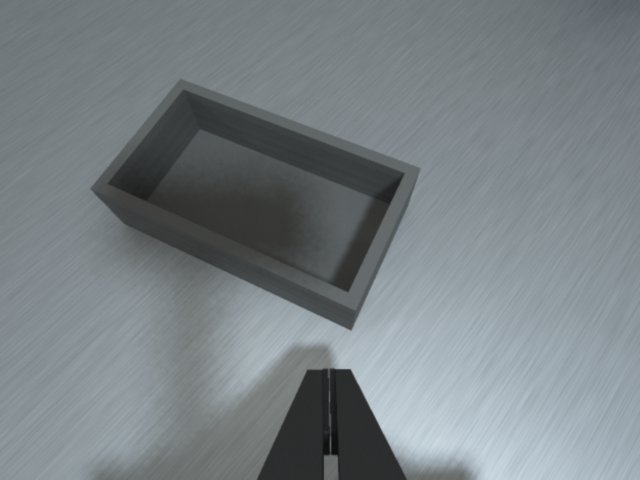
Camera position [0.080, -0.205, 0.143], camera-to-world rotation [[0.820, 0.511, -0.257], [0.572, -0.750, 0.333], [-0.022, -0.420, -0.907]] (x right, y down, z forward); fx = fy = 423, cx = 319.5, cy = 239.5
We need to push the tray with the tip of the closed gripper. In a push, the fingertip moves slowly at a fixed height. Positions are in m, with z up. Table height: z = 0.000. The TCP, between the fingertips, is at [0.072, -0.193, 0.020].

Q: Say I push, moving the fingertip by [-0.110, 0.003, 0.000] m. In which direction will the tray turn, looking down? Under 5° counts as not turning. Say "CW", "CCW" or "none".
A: none

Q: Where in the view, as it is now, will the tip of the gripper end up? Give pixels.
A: [69, 182]

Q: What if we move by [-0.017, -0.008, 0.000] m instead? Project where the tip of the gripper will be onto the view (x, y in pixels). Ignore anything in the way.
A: [262, 369]
